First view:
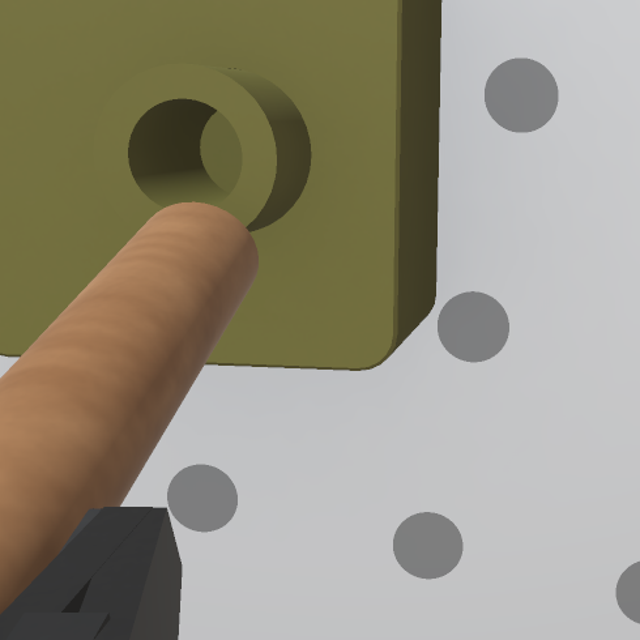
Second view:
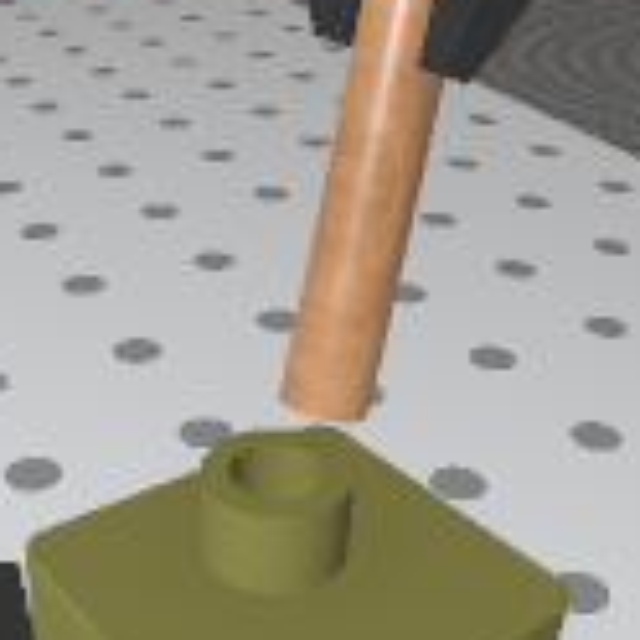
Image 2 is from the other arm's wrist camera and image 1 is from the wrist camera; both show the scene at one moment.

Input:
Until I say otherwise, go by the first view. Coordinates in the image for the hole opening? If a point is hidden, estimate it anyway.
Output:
(185, 156)

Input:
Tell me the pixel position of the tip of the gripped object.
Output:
(199, 255)

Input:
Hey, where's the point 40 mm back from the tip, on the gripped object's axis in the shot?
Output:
(28, 483)

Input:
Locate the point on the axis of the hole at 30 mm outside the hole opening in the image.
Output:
(29, 172)

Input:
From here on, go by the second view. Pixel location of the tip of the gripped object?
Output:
(323, 405)

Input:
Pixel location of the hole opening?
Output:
(277, 471)

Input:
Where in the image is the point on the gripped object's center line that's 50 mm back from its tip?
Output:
(403, 41)

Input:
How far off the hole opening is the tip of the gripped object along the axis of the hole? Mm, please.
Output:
5 mm

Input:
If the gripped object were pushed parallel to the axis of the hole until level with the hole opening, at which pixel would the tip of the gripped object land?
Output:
(321, 434)

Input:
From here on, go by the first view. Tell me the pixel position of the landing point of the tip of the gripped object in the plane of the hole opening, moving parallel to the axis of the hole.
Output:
(216, 250)

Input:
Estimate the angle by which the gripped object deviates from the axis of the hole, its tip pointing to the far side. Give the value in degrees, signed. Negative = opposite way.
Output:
+1

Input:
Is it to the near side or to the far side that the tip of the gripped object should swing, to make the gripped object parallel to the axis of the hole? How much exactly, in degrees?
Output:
near side, 1°

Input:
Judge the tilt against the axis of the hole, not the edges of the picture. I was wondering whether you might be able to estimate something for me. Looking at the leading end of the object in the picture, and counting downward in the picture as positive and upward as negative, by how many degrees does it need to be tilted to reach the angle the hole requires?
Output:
+17°

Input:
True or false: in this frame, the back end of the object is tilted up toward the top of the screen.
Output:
False

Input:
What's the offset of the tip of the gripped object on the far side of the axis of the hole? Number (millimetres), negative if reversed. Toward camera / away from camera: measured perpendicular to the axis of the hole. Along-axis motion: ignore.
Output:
-1

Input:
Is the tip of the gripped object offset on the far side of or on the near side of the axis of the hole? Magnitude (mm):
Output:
near side, 1 mm
